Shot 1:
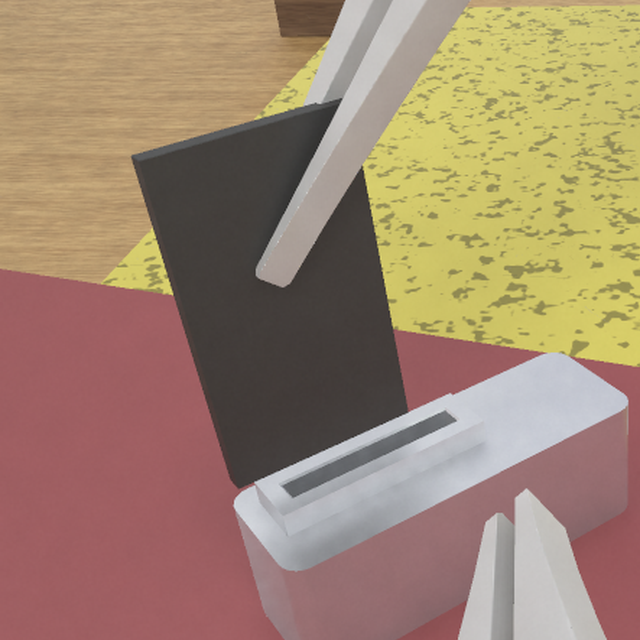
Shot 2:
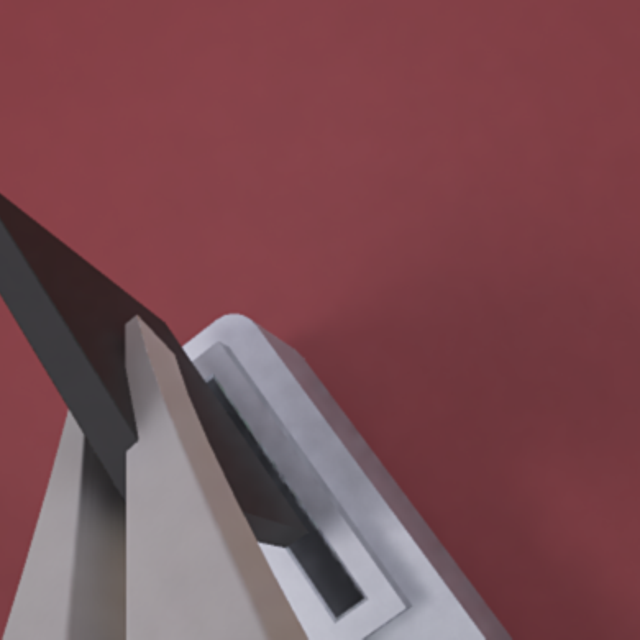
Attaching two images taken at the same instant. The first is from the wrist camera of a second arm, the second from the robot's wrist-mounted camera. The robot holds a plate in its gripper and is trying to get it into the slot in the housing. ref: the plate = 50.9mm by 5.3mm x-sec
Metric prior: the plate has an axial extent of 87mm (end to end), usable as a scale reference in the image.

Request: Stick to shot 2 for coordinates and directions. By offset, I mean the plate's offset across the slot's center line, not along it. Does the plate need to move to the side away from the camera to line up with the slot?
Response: No
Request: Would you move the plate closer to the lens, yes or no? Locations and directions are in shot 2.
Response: Yes
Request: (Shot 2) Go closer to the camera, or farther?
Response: Closer.
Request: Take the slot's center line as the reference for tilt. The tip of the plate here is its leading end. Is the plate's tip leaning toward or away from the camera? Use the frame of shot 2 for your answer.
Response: It's leaning away from the camera.
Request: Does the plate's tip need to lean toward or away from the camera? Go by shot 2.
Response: It needs to lean toward the camera.
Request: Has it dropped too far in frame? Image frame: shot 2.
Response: No
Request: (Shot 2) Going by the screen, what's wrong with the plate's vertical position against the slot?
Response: It's high
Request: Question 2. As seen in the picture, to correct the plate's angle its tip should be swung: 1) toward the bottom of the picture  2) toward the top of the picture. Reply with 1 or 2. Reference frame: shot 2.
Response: 2
